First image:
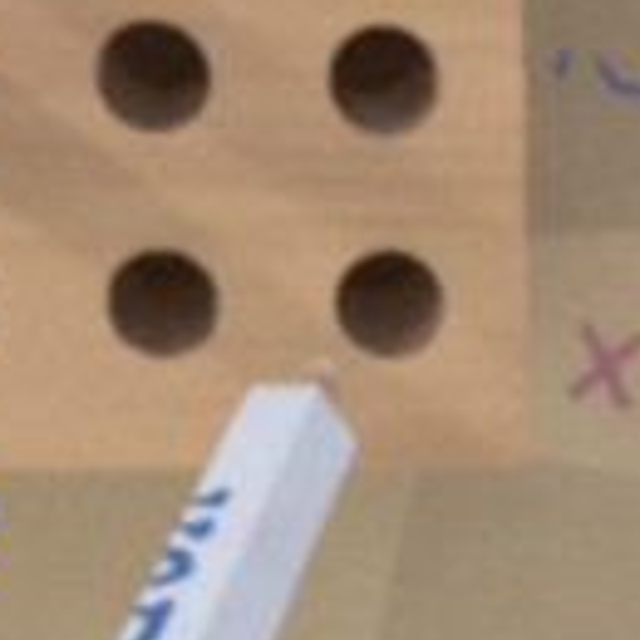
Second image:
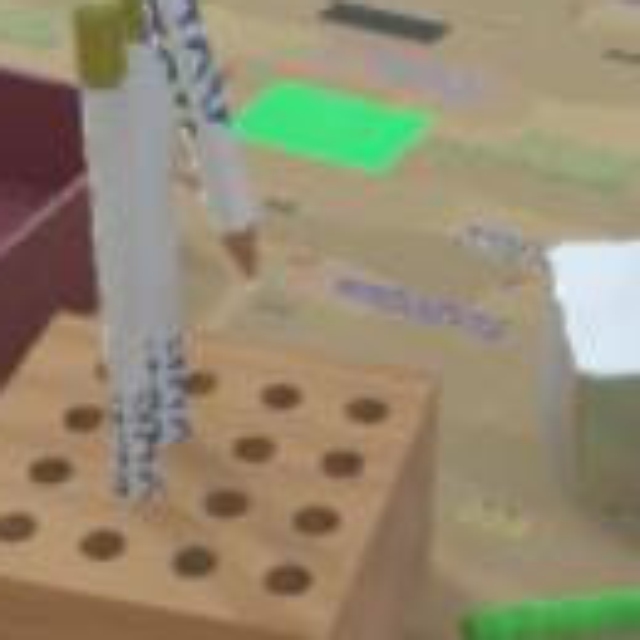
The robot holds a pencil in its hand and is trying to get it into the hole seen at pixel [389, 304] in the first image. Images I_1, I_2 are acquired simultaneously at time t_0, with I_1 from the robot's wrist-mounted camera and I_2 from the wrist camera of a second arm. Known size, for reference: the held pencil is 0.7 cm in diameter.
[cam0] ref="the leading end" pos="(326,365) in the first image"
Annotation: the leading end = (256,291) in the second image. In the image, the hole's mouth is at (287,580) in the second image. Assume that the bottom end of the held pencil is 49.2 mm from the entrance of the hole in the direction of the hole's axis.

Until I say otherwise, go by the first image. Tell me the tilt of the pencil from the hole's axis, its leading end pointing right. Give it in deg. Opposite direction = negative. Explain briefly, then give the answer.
Leading end at (326,365)
30 mm back along its center line: (234,558)
If it were straight, that would be at (336,458)
The difference has a component of 108.4 px left
At about 20.88 px/mm, that's 108.4 / 20.88 = 5.2 mm
Its rear end leans asin(5.2 / 30) = 10° that way, so its leading end points right
So: 10
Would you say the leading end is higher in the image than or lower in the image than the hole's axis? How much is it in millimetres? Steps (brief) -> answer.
Leading end at (326,365), hole at (389,304)
Gap along the axis ≈ 49.2 mm
Pushed straight in, it lands at (314,257)
Its miss has a component of 48.6 px up in the image
Scale that way ≈ 14.45 px/mm
Offset = 48.6 / 14.45 = 3.4 mm
So: 3.4 mm higher
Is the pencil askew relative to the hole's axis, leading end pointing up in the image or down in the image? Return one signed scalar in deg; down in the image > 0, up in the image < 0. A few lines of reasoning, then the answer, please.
Leading end at (326,365)
30 mm back along its center line: (234,558)
If it were straight, that would be at (336,458)
The difference has a component of 99.9 px down in the image
At about 20.11 px/mm, that's 99.9 / 20.11 = 5.0 mm
Its rear end leans asin(5.0 / 30) = 10° that way, so its leading end points up in the image
So: -10
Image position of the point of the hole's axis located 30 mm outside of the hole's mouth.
(405,369)
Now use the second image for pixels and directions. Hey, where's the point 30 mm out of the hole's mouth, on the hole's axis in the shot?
(285,422)
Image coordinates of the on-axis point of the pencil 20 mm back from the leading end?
(220,174)
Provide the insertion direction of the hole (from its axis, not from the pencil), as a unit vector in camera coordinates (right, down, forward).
[0.03, 0.73, 0.68]
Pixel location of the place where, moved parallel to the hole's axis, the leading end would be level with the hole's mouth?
(263,561)
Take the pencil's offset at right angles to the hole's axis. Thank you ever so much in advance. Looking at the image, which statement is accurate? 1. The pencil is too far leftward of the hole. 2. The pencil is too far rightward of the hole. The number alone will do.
1
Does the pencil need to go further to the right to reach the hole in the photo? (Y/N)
Y
